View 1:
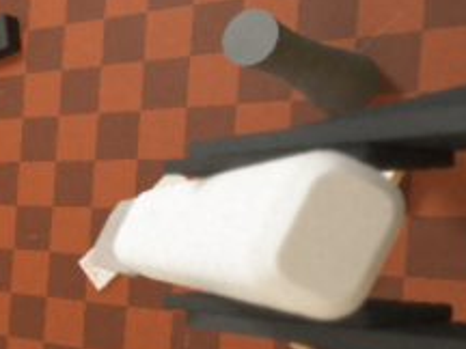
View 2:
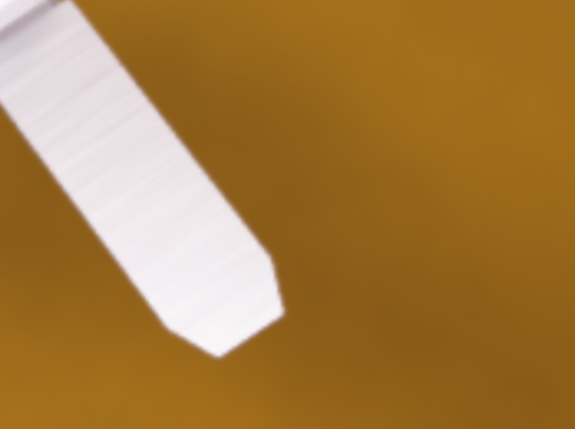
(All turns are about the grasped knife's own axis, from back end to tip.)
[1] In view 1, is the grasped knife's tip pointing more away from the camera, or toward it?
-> away
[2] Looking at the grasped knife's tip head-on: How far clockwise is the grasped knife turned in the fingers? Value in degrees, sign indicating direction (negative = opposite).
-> -26
